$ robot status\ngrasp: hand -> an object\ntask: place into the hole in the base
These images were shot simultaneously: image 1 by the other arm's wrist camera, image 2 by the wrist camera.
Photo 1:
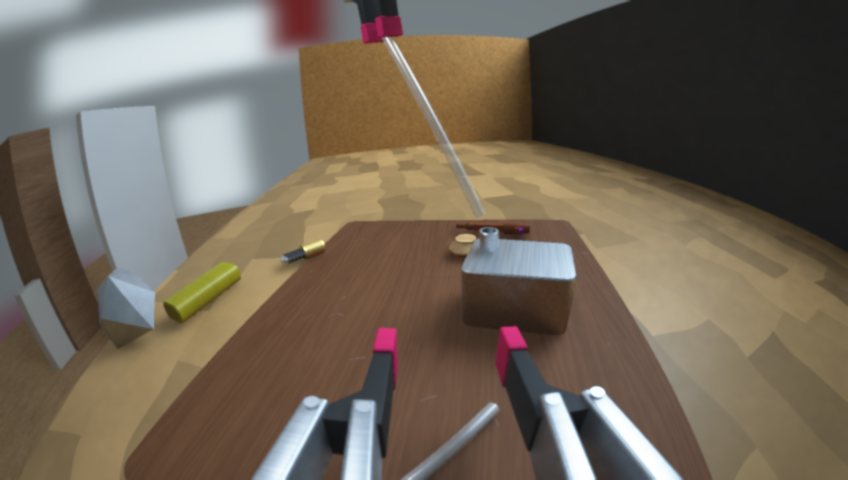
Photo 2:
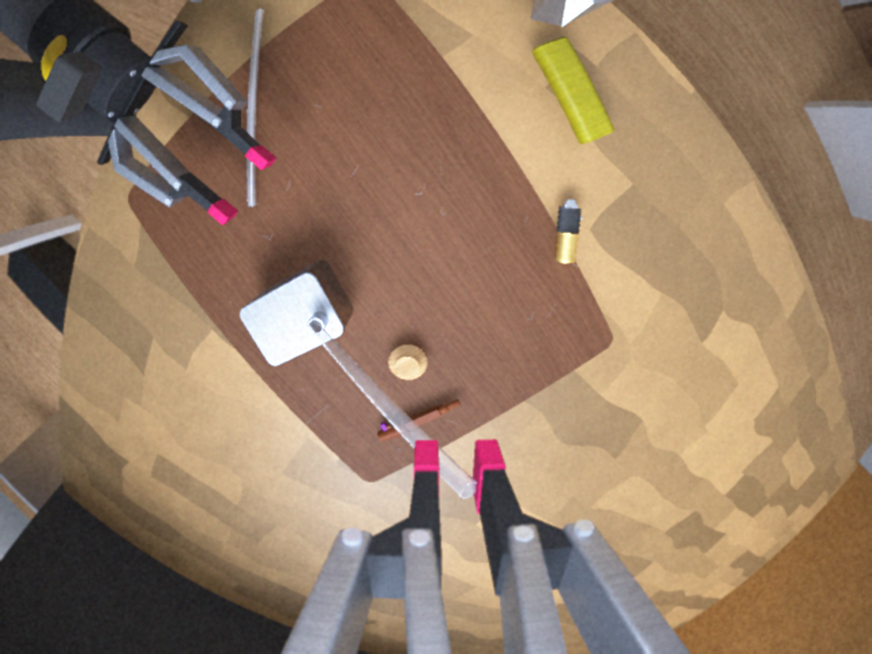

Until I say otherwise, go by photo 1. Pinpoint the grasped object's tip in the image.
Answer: (480, 215)

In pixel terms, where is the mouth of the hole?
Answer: (488, 230)

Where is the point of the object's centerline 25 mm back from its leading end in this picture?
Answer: (463, 181)

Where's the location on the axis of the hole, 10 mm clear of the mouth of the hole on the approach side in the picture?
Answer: (489, 216)

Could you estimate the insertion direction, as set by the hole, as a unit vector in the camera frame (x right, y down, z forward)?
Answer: [0.06, 0.92, 0.38]

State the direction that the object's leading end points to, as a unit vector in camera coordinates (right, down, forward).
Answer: [0.43, 0.90, -0.03]

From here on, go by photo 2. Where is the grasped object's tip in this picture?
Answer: (312, 323)

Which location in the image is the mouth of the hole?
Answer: (315, 326)

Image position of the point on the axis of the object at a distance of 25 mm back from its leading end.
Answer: (323, 336)

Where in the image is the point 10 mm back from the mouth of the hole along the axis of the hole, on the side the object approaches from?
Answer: (311, 332)

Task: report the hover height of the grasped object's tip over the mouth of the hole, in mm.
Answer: 12.1

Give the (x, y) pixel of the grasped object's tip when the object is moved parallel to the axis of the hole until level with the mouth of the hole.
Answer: (317, 317)

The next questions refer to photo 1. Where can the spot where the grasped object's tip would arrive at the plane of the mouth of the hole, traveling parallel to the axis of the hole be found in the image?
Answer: (480, 233)

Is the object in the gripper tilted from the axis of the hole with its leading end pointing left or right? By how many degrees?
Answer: 26° right

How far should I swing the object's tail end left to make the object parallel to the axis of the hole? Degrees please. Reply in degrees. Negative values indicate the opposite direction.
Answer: -26

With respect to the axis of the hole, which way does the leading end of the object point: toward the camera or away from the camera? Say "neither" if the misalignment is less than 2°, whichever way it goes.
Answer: toward

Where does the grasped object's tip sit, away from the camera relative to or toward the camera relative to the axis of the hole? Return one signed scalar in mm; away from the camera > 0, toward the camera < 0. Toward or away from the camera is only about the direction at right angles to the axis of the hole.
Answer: -4.6

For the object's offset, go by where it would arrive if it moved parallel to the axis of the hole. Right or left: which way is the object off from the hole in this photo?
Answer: It's off to the left.

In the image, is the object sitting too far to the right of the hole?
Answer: No
